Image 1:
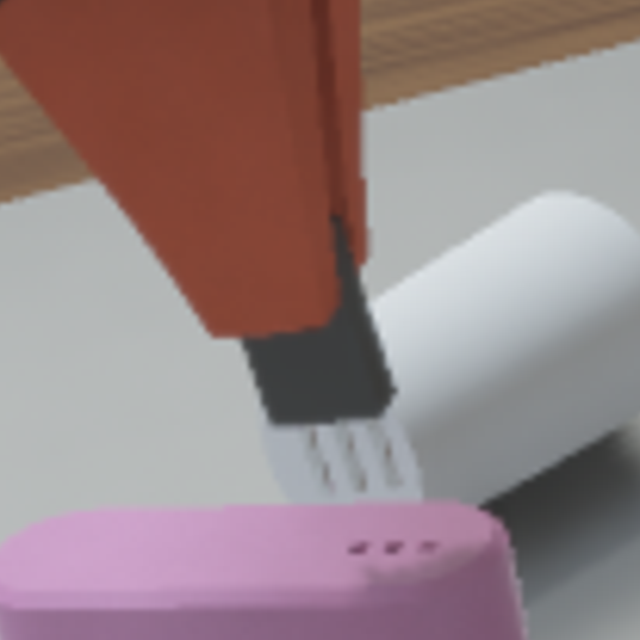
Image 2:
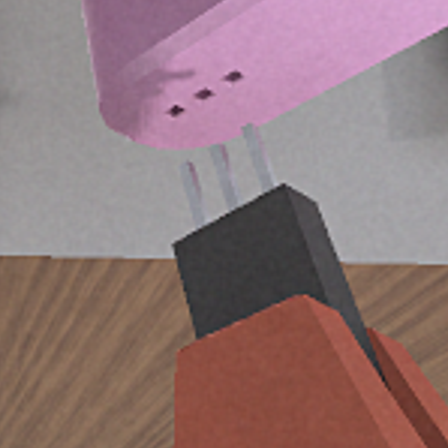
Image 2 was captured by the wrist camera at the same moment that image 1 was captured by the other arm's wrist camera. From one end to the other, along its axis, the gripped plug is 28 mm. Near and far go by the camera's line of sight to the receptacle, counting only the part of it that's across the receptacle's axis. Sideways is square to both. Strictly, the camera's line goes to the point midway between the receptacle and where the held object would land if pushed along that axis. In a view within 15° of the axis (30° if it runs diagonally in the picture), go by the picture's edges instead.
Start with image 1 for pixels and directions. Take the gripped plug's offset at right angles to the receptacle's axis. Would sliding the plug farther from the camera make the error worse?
No
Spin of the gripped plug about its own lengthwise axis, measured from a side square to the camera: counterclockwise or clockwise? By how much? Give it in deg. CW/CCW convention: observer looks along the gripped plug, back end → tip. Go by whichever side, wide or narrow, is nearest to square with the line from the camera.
Hard to tell from this view: probably between 51 deg clockwise and 16 deg clockwise. A closer look or another angle would help.
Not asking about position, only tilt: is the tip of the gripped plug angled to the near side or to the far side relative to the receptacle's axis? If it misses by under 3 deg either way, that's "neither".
neither
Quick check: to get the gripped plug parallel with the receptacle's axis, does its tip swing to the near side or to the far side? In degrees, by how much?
0 deg
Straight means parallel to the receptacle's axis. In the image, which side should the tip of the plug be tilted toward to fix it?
Left
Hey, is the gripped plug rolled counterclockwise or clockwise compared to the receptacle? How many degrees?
Clockwise, 2 deg
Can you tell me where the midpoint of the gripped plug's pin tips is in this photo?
[361, 489]
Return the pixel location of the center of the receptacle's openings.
[392, 547]
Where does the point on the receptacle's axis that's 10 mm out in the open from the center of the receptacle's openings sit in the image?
[373, 455]
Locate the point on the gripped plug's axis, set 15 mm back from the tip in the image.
[314, 352]
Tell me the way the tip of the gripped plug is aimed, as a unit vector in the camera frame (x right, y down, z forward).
[0.28, 0.81, 0.52]
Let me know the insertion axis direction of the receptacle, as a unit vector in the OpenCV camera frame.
[0.18, 0.84, 0.52]
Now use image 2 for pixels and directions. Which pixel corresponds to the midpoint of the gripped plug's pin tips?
[216, 146]
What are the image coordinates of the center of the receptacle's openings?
[203, 96]
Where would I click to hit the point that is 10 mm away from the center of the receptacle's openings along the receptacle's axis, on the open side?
[224, 181]
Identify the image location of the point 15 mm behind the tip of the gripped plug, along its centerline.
[261, 285]
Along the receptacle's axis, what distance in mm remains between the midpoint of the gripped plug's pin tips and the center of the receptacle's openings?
7.4 mm
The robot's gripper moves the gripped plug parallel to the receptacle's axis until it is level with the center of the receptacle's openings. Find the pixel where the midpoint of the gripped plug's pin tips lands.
[201, 84]
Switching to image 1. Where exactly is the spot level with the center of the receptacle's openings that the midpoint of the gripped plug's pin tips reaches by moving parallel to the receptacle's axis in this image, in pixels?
[375, 556]
